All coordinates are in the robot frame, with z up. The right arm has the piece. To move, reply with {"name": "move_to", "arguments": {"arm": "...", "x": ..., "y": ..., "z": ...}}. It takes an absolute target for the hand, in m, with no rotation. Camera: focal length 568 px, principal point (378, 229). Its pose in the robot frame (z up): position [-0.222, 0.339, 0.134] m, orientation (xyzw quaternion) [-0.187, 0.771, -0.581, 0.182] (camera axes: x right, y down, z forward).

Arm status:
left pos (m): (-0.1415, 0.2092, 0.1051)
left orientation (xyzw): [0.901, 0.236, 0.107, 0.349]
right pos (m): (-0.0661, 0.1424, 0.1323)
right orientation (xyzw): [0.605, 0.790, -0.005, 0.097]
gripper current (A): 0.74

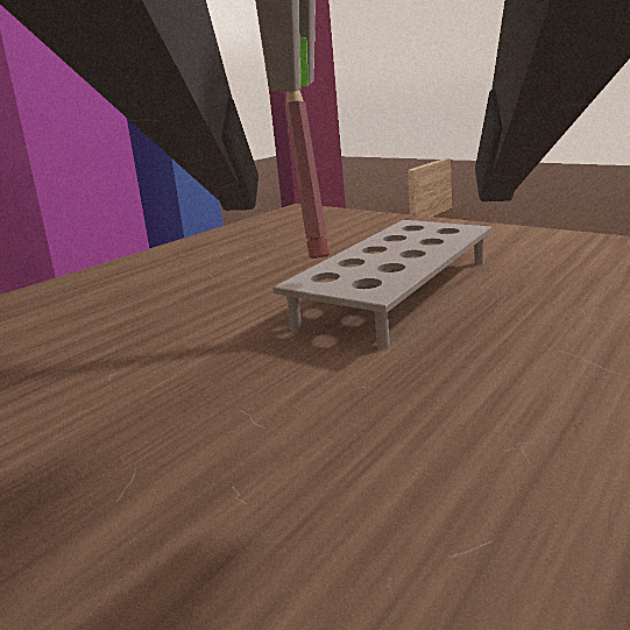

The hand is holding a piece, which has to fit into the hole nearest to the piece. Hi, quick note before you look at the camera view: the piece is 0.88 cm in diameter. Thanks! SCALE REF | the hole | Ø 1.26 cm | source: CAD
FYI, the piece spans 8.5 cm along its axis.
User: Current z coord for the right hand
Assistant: 0.1323

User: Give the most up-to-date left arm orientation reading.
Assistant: [0.901, 0.236, 0.107, 0.349]
